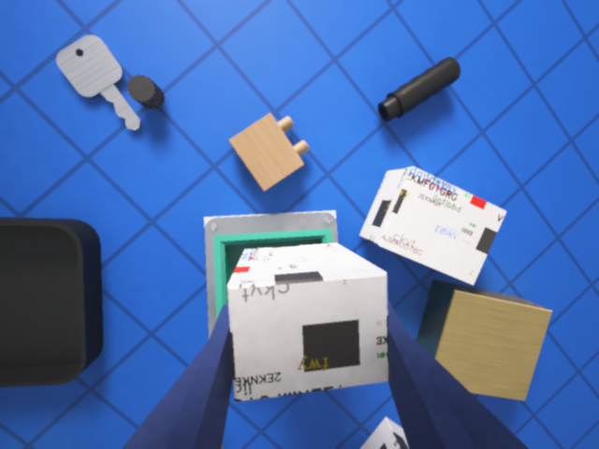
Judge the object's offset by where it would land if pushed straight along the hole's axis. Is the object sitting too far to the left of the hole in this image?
No
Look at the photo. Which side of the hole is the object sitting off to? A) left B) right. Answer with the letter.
B
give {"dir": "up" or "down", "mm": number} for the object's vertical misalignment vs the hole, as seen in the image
{"dir": "up", "mm": 1.1}
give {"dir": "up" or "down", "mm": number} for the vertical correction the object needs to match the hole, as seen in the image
{"dir": "down", "mm": 1.1}
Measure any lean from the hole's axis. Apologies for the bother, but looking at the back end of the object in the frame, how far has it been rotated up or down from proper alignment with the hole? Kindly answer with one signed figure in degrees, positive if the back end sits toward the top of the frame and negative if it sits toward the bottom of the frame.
-8°
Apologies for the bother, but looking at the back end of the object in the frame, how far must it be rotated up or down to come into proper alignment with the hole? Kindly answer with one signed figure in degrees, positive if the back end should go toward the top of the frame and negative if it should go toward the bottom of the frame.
+8°
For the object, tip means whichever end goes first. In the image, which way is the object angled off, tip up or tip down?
Tip up
